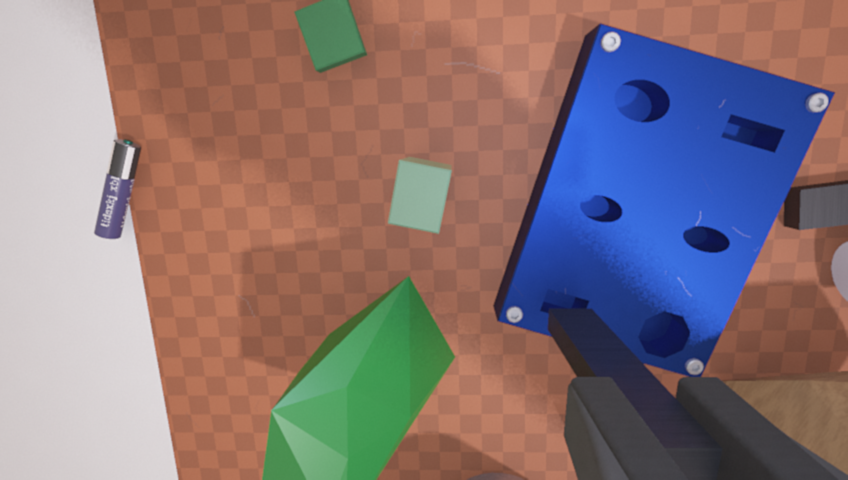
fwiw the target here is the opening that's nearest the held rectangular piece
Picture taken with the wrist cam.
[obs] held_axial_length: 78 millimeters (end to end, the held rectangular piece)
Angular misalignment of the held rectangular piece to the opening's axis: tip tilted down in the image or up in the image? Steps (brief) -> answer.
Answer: Tip at (569, 318)
50 mm back along its center line: (625, 392)
If it were straight, that would be at (616, 387)
The difference has a component of 5.4 px down in the image
At about 3.22 px/mm, that's 5.4 / 3.22 = 1.7 mm
Its tail end leans asin(1.7 / 50) = 2° that way, so its tip points up in the image
Answer: up

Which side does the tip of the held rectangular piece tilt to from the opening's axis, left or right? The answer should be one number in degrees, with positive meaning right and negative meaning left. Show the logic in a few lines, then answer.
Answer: Tip at (569, 318)
50 mm back along its center line: (625, 392)
If it were straight, that would be at (616, 387)
The difference has a component of 10.2 px right
At about 3.62 px/mm, that's 10.2 / 3.62 = 2.8 mm
Its tail end leans asin(2.8 / 50) = 3° that way, so its tip points left
Answer: -3

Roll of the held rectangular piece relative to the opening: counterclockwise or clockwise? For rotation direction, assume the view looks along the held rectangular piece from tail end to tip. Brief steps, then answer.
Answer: Across its tip, its midline runs from (548, 318) to (590, 318)
Matched to the opening, that would run from (549, 313) to (589, 324)
So it's rolled about 16° counterclockwise
Answer: counterclockwise

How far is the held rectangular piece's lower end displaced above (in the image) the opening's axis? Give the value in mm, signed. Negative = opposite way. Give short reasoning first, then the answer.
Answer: Tip at (569, 318), opening at (564, 305)
Gap along the axis ≈ 9.7 mm
Pushed straight in, it lands at (563, 309)
Its miss has a component of 4.0 px down in the image
Scale that way ≈ 2.29 px/mm
Offset = 4.0 / 2.29 = 1.7 mm
Answer: -1.7
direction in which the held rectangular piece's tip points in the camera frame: [0.00, -0.24, 0.97]
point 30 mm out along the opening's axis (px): (586, 336)
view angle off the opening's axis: 25°
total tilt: 4°
